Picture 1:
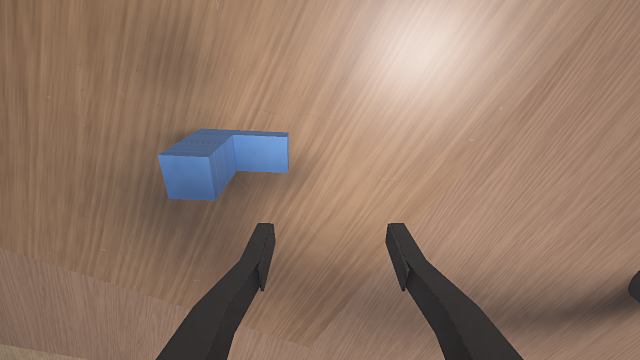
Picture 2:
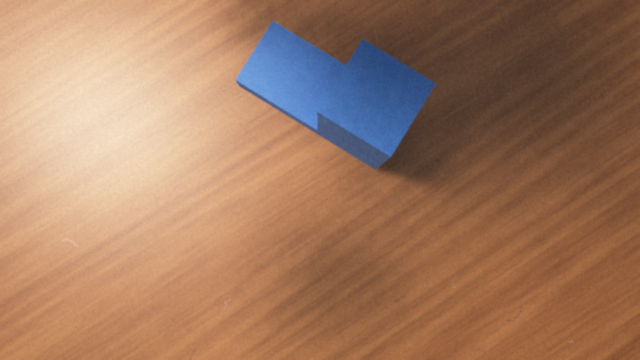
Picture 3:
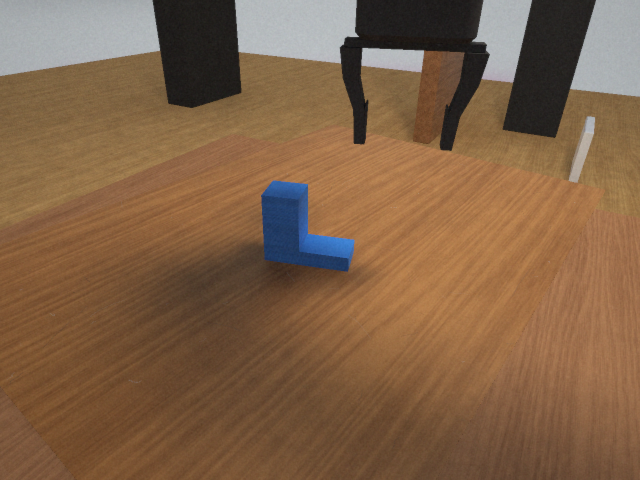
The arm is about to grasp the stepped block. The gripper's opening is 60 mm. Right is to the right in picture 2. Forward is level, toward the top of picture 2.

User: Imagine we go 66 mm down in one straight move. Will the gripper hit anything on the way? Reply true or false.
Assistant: false
